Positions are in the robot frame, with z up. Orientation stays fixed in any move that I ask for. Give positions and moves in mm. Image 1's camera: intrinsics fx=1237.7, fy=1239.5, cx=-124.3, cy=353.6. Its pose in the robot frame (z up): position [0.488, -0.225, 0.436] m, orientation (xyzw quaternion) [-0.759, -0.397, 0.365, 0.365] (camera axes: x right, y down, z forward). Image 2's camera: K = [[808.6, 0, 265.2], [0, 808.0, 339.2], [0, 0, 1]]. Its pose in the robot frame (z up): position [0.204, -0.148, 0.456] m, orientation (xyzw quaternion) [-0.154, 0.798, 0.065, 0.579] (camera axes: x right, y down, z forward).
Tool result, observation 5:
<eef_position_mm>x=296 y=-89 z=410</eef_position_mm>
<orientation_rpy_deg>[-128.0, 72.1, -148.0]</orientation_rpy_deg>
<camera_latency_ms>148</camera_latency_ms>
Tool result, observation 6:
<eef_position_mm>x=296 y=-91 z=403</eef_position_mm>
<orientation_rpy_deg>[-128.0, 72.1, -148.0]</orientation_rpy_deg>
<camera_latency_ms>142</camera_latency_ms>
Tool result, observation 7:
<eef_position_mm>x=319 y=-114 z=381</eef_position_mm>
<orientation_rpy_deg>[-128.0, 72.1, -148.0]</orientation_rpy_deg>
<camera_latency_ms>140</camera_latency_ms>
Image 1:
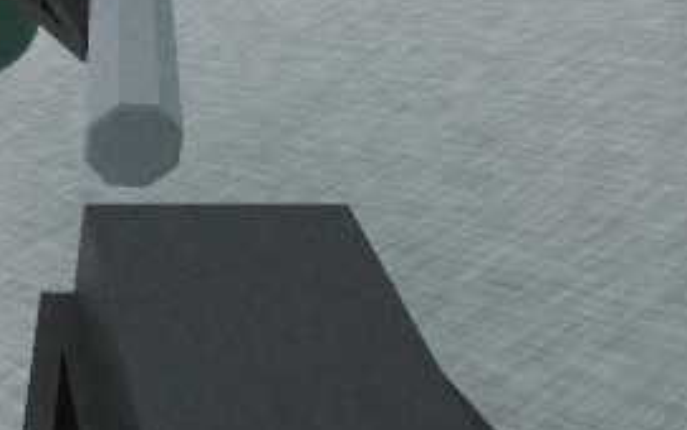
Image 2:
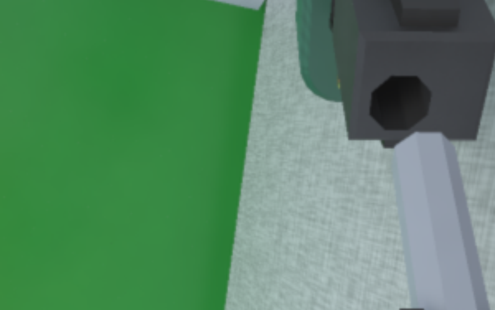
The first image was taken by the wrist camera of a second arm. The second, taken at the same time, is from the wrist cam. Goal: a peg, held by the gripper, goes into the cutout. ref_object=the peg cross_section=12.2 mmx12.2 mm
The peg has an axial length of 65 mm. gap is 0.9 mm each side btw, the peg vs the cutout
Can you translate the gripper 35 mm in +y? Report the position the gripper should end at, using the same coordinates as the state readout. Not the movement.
x=319 y=-79 z=381
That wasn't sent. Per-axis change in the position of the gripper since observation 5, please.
x=23 y=-25 z=-29
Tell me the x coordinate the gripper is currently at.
319
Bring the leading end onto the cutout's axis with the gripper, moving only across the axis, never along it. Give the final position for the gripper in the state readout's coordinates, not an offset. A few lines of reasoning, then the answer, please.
Now at x=319 y=-114 z=381
Move by x=2 y=4 z=-1
x: 319 + 2 = 321
y: -114 + 4 = -110
z: 381 - 1 = 380
Answer: x=321 y=-110 z=380
